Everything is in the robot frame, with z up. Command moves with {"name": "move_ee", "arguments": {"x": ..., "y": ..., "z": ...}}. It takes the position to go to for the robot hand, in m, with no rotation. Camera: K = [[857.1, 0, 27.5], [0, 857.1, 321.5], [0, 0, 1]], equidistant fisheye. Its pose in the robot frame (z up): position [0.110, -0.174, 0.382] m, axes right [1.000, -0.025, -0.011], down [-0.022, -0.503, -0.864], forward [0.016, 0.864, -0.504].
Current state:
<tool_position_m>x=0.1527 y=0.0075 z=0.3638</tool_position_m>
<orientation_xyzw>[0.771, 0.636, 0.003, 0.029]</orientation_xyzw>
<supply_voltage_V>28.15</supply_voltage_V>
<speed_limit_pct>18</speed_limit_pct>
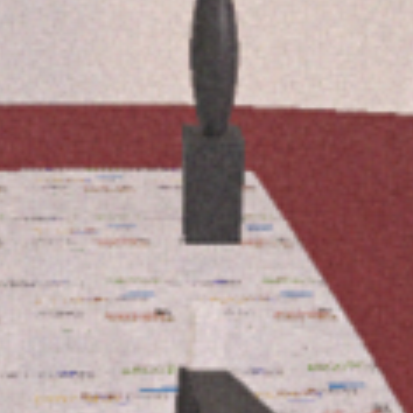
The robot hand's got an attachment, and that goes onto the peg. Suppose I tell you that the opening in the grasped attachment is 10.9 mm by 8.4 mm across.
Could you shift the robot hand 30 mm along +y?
{"name": "move_ee", "arguments": {"x": 0.1527, "y": 0.0375, "z": 0.3638}}
